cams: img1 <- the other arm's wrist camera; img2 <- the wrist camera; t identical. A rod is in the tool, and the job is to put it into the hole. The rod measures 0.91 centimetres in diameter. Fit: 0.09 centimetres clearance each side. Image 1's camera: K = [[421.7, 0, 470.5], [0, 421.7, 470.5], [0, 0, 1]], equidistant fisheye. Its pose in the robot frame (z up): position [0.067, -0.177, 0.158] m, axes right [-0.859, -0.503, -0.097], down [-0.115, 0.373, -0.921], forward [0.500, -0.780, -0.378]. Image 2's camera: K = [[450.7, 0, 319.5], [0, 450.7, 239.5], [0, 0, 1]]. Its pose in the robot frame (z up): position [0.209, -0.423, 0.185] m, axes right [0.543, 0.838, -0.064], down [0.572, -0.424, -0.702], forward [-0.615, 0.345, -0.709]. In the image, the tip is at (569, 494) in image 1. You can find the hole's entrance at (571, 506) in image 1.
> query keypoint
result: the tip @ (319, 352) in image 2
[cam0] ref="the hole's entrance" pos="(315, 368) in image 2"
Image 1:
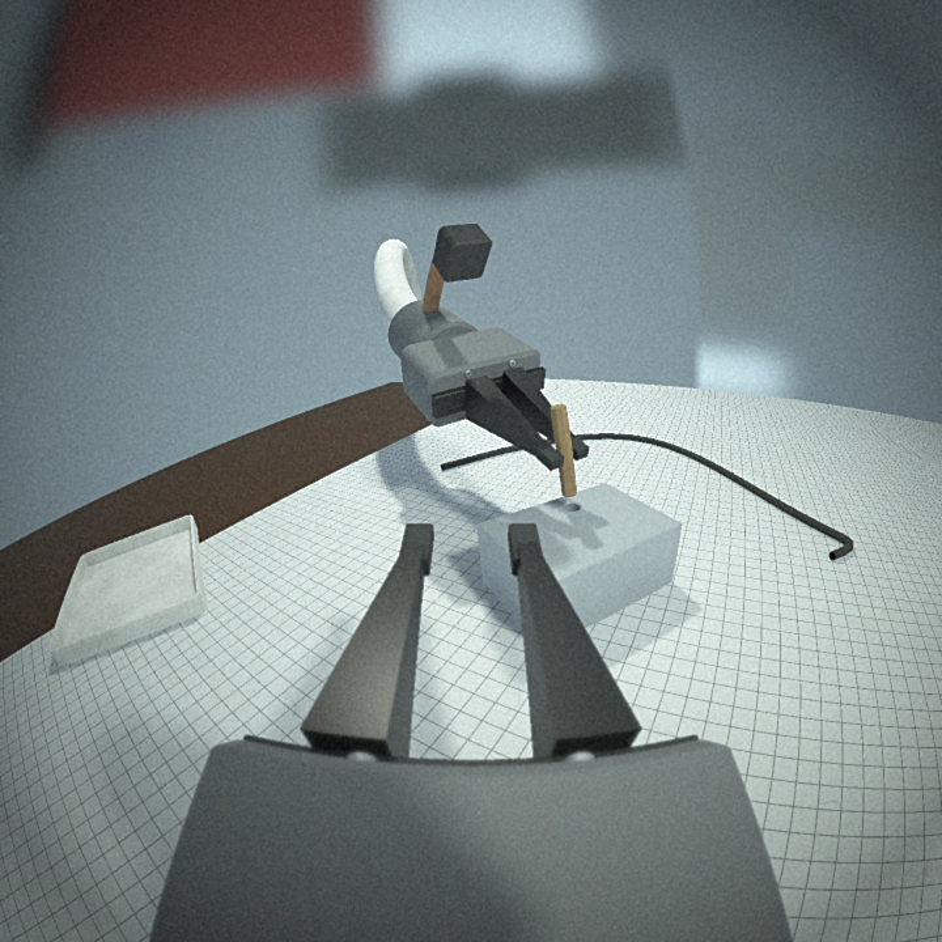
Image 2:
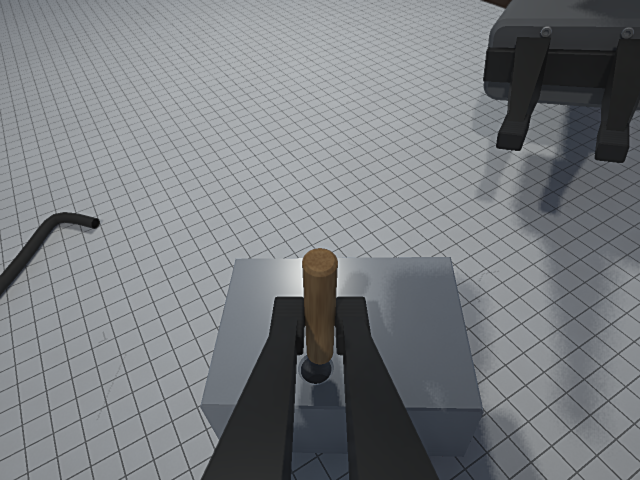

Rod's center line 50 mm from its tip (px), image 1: (558, 410)
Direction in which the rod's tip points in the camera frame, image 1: [0.19, 0.93, 0.32]
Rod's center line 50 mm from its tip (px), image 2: (319, 266)
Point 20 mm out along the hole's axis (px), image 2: (311, 337)
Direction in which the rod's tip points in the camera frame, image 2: [0.00, 0.64, 0.77]
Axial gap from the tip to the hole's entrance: 8.7 mm
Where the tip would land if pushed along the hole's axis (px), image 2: (321, 365)
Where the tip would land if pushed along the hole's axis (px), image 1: (569, 508)

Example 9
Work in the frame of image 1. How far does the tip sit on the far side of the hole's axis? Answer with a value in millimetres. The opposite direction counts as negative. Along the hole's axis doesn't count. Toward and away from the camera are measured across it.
-1.9

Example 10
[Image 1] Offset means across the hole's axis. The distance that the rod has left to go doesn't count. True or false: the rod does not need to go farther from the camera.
False

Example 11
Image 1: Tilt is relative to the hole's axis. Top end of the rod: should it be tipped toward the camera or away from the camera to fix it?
toward

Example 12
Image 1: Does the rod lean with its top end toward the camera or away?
away

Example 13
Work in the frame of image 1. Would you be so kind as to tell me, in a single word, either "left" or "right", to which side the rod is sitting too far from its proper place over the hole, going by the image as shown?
left

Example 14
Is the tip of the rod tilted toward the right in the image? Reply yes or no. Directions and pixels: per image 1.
yes

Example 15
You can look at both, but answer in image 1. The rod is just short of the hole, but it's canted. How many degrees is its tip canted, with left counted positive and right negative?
-6°

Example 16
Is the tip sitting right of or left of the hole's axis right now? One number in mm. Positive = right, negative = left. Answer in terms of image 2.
2.1

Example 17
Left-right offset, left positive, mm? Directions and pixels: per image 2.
-2.1 mm
